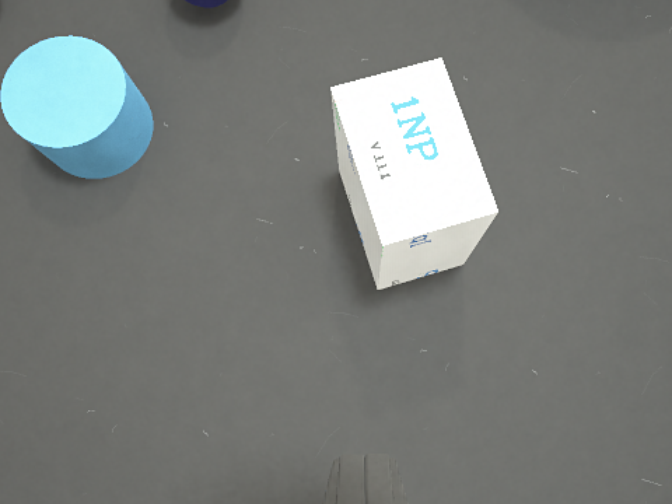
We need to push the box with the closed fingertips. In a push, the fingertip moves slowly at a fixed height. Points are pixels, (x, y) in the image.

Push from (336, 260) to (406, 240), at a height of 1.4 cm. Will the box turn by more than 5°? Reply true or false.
true
